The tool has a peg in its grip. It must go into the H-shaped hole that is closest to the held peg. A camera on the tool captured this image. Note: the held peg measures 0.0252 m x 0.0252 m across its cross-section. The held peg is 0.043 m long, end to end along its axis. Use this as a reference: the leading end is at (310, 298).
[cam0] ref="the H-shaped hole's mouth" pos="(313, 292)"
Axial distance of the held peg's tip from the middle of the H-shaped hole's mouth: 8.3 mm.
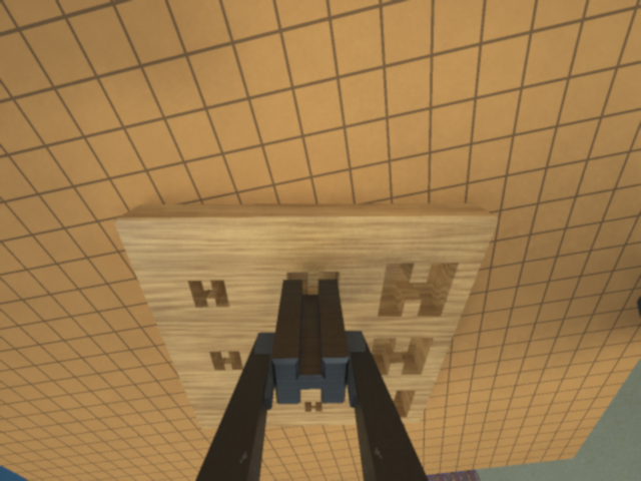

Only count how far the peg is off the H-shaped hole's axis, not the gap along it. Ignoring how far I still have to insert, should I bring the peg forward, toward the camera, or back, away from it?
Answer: I should bring it back.
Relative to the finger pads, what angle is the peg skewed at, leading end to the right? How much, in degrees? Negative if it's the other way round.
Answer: 0
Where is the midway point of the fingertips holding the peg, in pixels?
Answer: (310, 337)
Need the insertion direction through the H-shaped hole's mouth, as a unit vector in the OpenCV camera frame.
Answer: [-0.02, -0.47, 0.88]
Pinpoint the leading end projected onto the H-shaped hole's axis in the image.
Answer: (313, 304)
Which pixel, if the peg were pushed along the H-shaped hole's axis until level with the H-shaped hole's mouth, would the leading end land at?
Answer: (310, 287)
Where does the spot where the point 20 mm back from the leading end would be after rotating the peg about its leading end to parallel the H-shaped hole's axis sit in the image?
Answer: (310, 331)
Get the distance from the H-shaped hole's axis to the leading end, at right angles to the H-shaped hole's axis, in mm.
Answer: 4
